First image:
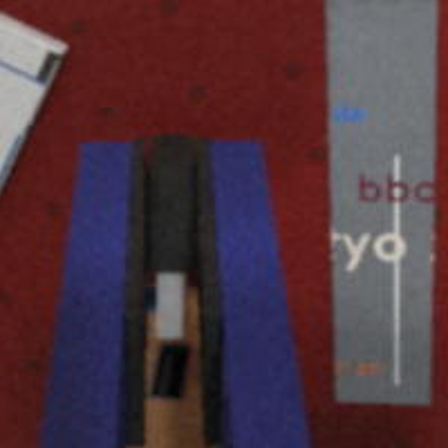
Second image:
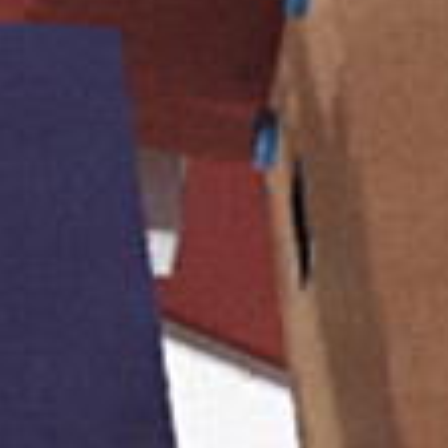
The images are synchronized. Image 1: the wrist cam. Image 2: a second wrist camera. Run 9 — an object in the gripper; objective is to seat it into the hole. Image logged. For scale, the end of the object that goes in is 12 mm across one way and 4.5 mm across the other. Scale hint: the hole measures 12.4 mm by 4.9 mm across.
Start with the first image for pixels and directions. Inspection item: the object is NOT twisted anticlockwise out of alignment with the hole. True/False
False
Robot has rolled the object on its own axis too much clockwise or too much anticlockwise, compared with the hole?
anticlockwise
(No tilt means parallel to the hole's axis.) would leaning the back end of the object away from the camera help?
no
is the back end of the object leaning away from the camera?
yes
